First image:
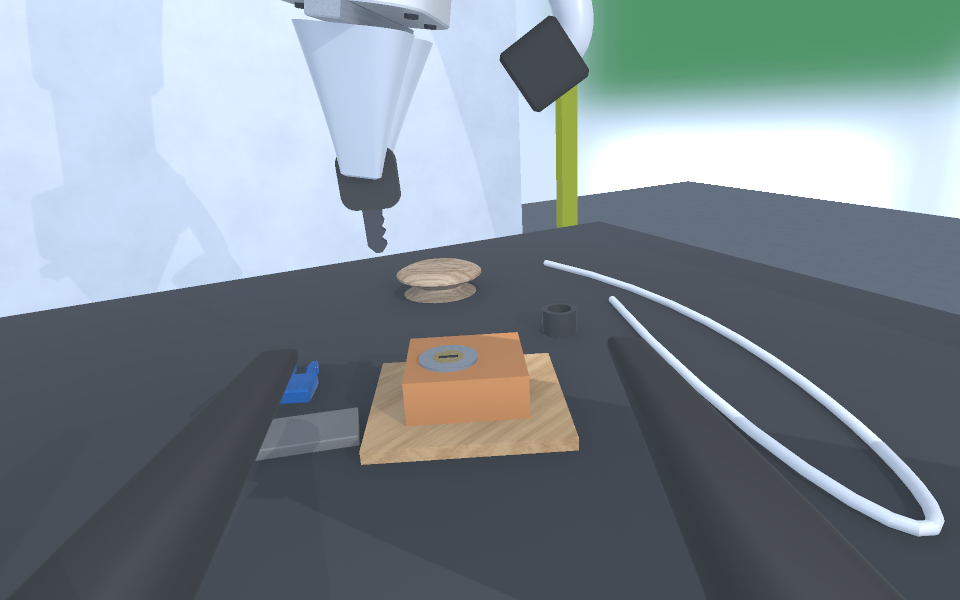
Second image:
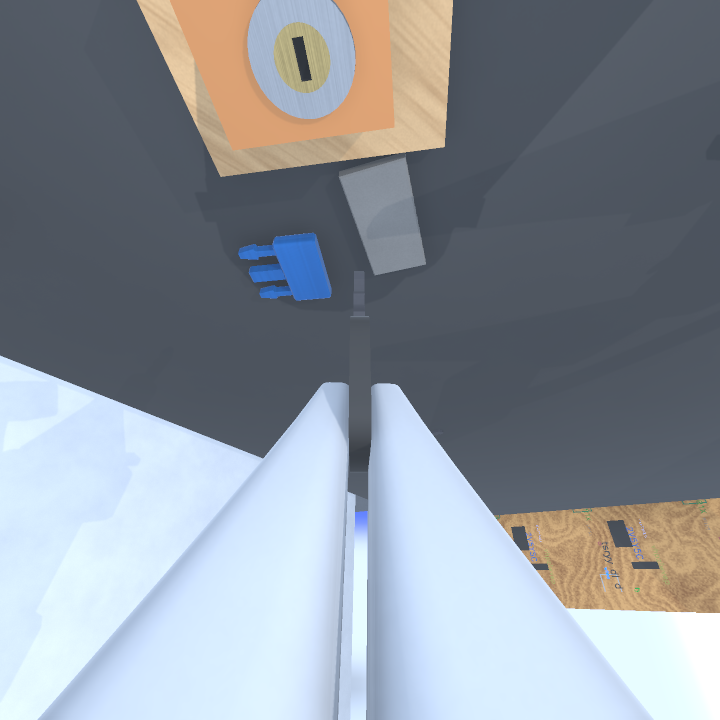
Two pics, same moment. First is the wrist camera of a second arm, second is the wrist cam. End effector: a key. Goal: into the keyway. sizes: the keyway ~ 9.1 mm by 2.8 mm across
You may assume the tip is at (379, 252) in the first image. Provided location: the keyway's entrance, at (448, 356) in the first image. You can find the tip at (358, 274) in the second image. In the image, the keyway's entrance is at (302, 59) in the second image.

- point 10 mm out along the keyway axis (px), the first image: (446, 336)
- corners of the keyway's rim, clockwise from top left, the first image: (438, 355), (458, 354), (458, 357), (438, 358)
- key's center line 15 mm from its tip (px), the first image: (374, 216)
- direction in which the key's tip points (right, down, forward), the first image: [0.10, 0.94, 0.33]
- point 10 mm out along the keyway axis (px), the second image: (297, 75)
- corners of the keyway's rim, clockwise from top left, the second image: (291, 38), (302, 36), (312, 80), (301, 81)
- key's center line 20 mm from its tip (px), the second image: (359, 349)
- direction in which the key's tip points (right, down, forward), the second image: [0.00, -0.86, 0.51]
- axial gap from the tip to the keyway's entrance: 54 mm
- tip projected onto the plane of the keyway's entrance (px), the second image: (362, 151)
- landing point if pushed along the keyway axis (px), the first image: (392, 371)
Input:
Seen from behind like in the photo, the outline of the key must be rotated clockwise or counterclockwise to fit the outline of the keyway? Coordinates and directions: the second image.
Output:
counterclockwise
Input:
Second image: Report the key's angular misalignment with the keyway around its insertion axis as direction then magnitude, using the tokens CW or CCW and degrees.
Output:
CW 9
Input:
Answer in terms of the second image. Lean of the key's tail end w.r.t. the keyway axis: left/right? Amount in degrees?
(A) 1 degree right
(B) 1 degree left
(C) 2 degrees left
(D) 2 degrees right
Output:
D
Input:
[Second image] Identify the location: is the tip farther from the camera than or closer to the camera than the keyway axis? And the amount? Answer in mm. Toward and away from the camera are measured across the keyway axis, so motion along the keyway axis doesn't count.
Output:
19 mm farther
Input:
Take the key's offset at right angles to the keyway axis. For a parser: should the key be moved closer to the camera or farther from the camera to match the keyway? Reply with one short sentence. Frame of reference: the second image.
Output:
It should be moved closer to the camera.
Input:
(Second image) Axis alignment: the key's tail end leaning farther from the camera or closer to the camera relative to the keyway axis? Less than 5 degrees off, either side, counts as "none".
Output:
none
